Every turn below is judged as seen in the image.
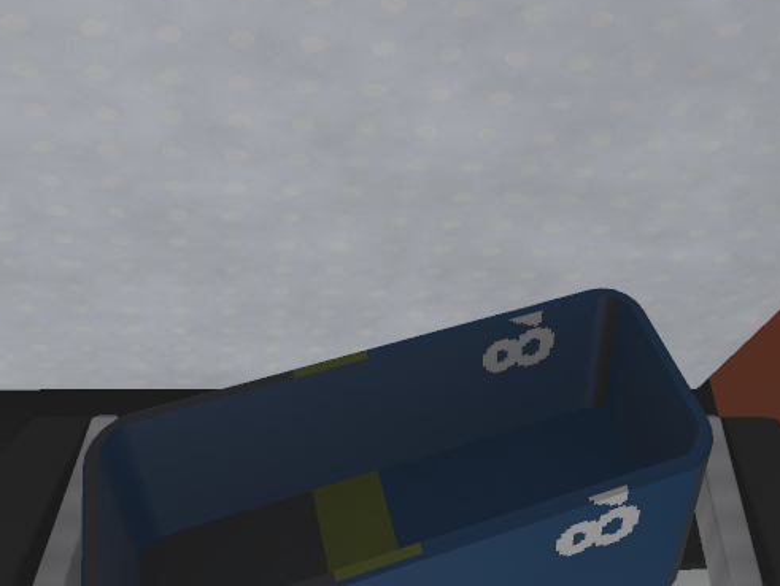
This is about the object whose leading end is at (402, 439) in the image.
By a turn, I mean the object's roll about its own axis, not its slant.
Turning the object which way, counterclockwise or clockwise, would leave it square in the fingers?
Clockwise

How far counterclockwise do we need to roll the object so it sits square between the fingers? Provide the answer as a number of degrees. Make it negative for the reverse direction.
-18
